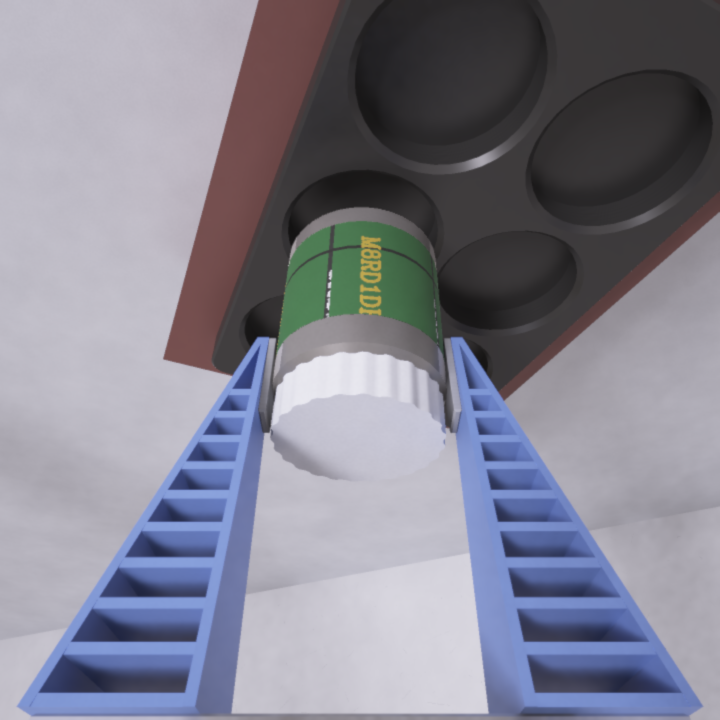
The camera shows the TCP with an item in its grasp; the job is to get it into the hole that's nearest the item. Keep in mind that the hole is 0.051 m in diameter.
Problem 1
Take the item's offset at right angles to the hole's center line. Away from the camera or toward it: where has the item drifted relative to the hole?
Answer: Toward it
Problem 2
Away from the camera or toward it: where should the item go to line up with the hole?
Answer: Away from it
